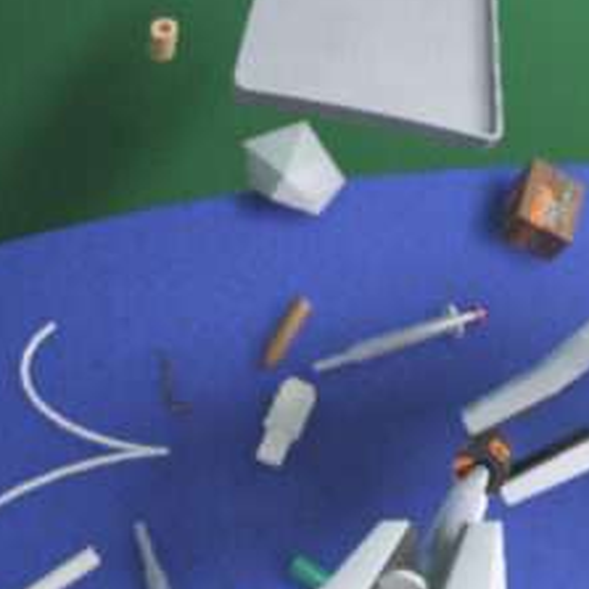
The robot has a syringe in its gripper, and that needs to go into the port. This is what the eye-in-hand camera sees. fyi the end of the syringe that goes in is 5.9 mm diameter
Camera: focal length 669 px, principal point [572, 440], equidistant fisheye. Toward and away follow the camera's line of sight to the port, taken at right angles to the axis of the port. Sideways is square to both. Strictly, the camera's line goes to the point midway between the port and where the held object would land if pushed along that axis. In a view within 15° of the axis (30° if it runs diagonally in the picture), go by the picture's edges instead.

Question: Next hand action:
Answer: It's lined up and straight, so guide it straight in.
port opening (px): [479, 473]
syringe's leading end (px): [479, 473]
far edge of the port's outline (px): [474, 485]
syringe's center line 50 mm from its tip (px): [448, 543]
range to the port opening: 18.9 cm
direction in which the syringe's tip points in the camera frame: [0.00, -0.25, 0.97]
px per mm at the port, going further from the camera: 3.4
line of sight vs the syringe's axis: 19 degrees
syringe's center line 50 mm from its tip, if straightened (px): [448, 543]
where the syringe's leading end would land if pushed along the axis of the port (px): [479, 473]
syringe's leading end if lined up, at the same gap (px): [479, 473]
